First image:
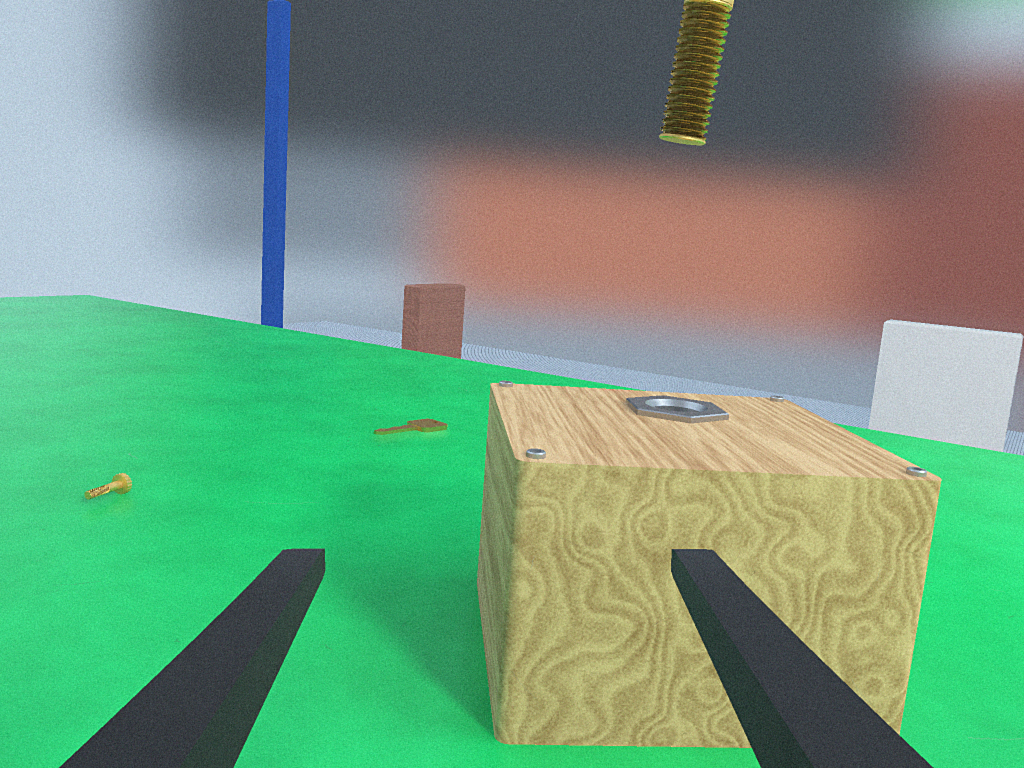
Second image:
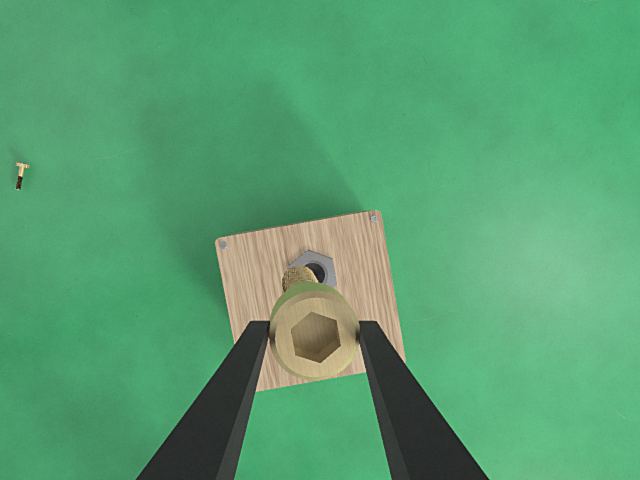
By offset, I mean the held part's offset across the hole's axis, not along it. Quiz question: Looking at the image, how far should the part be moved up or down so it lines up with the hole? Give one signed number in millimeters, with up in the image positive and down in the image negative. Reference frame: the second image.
-10.1 mm
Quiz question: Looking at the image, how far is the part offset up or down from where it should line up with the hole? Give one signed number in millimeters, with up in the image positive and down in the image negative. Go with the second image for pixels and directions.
+10.1 mm
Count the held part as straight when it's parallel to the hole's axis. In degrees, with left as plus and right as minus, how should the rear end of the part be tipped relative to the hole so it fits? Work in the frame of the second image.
+5.1°
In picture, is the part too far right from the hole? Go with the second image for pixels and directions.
No
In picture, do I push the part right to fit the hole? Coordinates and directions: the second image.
Yes
